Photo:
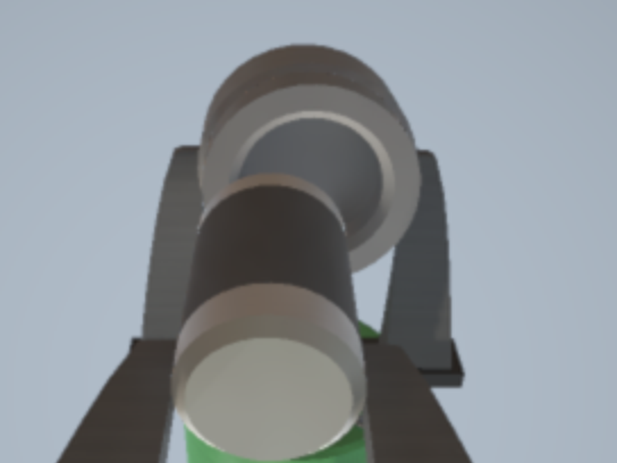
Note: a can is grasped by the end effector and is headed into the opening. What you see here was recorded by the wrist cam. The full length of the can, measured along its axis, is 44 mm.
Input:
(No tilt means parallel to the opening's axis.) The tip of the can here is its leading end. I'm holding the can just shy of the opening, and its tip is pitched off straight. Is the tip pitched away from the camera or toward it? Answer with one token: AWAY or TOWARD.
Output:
TOWARD
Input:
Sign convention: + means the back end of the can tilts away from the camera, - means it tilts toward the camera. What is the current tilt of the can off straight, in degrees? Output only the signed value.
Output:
+2
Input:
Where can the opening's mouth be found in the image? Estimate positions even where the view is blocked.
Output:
(312, 189)
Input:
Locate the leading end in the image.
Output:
(271, 233)
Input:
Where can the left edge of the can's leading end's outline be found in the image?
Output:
(211, 239)
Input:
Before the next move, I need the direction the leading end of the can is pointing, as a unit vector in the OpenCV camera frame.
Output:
[0.02, -0.67, 0.74]
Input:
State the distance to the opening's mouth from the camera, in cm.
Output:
14.7 cm
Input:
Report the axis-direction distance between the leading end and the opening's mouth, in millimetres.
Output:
19
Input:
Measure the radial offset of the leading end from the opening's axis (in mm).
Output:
9
